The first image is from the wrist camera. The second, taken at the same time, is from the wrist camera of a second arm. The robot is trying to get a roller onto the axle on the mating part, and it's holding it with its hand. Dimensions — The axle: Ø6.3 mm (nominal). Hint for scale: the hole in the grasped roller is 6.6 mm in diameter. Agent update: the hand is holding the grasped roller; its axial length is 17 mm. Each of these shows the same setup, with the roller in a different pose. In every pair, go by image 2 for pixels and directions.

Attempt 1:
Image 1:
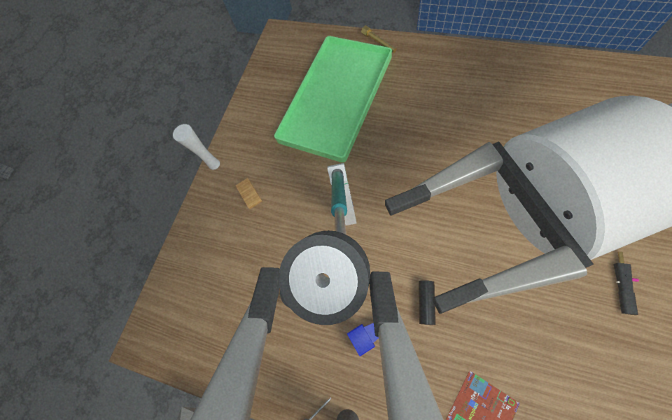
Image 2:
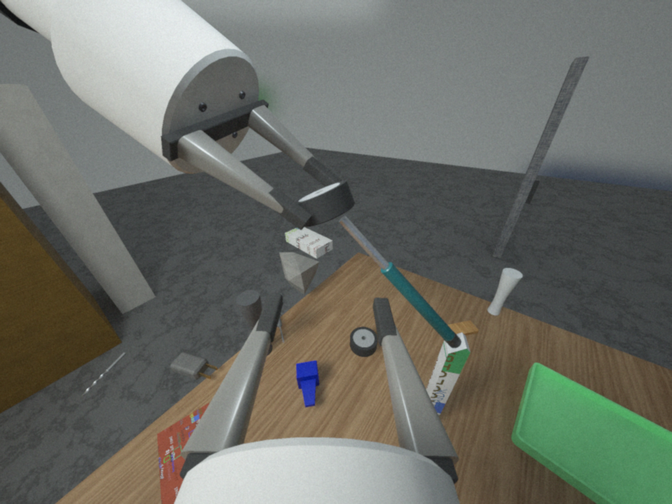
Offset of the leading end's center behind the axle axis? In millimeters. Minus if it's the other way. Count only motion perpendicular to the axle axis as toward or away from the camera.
11.0
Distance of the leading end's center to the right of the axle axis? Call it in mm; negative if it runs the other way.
-4.7
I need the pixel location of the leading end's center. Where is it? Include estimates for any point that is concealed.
(328, 214)
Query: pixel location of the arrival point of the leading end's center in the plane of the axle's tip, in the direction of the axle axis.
(335, 221)

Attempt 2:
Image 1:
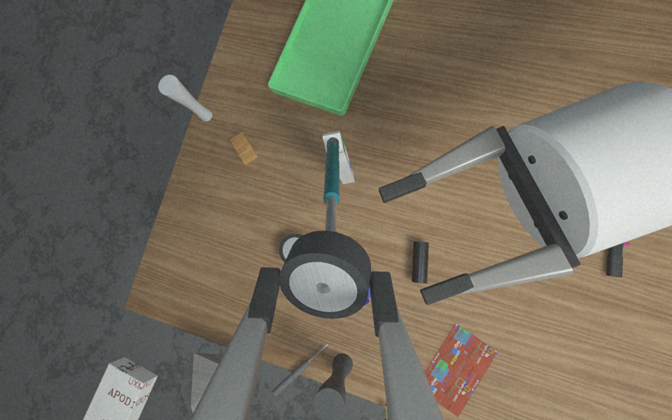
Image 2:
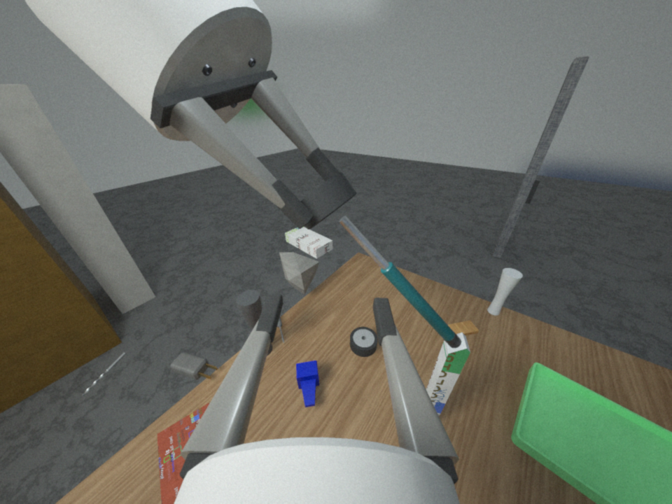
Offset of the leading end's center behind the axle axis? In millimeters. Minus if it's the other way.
1.4
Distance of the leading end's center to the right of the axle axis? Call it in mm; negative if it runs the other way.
-1.7
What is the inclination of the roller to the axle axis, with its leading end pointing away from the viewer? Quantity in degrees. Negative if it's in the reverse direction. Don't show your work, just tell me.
-8
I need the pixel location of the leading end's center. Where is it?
(332, 212)
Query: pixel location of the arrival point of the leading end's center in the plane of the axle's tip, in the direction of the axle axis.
(339, 220)
